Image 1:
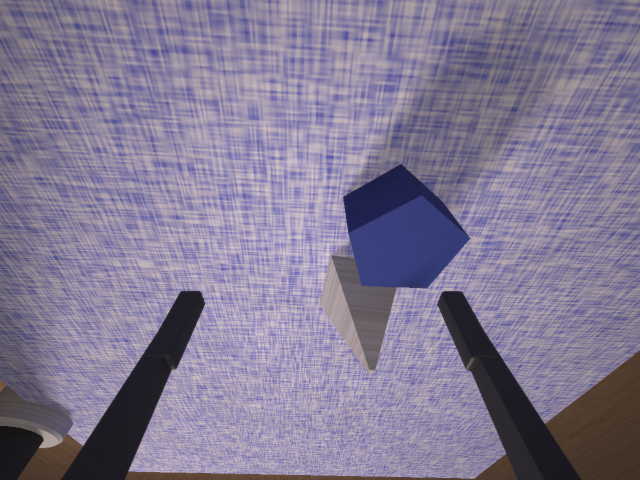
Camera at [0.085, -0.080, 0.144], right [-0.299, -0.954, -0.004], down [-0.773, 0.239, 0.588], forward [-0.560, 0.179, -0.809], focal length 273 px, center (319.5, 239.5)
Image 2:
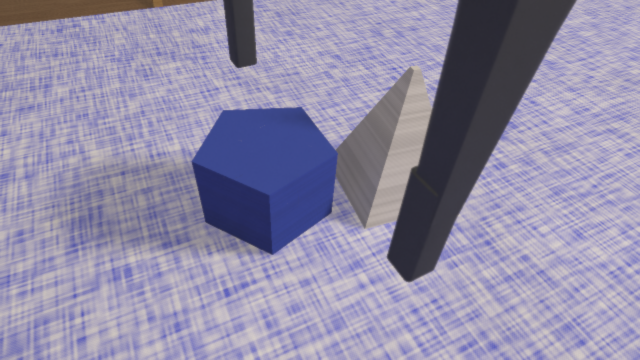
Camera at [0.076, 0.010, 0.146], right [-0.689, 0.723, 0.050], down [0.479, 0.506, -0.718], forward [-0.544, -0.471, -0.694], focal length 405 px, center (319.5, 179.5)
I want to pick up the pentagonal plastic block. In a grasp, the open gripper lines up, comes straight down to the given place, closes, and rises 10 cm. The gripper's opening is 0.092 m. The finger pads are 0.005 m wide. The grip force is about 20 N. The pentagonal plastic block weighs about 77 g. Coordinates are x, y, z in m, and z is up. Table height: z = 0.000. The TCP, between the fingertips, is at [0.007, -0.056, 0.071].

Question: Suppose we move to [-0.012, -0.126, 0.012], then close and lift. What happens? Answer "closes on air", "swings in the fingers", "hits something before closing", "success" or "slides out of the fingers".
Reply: hits something before closing

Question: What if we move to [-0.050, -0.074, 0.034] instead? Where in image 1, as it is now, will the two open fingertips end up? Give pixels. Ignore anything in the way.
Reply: [301, 306] and [453, 307]

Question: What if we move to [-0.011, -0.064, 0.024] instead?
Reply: [262, 252] and [425, 252]

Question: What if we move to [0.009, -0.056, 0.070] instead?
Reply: [201, 291] and [437, 292]
